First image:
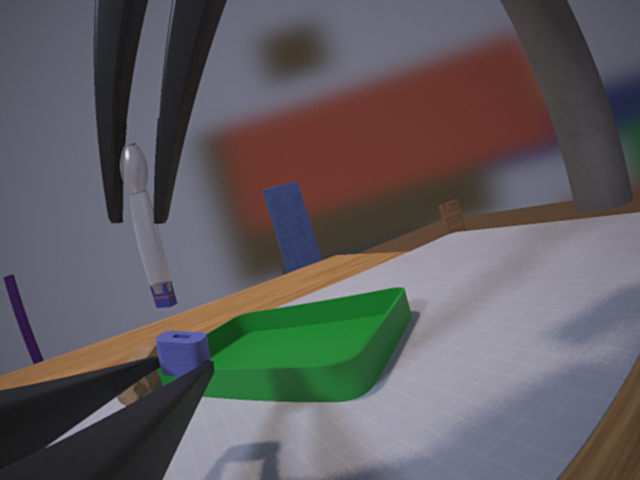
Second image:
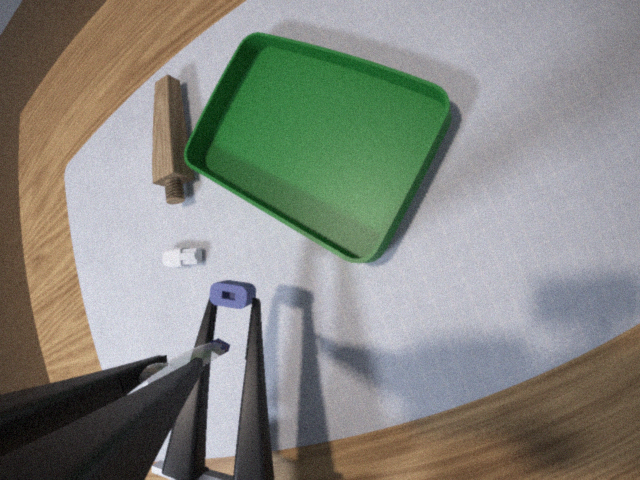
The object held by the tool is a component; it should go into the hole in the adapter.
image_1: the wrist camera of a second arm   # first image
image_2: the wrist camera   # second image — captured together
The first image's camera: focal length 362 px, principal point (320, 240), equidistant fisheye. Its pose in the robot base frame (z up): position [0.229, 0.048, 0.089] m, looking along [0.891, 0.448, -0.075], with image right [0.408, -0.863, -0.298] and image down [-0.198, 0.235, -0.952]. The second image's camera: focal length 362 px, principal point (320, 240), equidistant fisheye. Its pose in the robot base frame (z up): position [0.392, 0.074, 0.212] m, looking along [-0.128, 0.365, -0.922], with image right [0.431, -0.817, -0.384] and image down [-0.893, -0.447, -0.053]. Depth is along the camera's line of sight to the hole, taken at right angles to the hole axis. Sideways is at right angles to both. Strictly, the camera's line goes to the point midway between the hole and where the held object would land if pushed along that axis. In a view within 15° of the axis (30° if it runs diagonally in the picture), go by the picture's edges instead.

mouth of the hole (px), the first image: (181, 336)
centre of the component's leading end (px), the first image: (166, 305)
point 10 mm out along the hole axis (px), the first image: (178, 313)
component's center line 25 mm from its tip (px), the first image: (147, 234)
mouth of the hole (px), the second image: (228, 295)
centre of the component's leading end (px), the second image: (223, 344)
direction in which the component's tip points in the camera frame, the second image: [0.30, -0.01, 0.96]
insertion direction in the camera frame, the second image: [0.13, 0.02, 0.99]
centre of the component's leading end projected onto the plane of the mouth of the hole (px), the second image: (237, 335)
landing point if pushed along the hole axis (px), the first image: (174, 357)
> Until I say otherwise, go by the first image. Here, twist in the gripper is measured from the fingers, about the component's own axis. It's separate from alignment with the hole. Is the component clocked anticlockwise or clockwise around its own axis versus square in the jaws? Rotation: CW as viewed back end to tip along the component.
clockwise
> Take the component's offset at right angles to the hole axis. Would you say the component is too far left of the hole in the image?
Yes
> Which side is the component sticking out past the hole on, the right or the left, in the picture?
left
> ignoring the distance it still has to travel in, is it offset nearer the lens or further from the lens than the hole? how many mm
nearer the lens, 21.5 mm
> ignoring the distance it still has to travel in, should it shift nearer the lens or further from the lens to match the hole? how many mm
further from the lens, 21.5 mm
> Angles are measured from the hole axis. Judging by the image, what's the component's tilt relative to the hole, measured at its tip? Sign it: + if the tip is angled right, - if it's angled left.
10°
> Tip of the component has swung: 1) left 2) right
2
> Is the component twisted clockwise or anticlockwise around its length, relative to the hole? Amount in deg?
15° clockwise
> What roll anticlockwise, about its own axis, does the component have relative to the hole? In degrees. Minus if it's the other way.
-15
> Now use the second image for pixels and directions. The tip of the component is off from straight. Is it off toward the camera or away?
toward
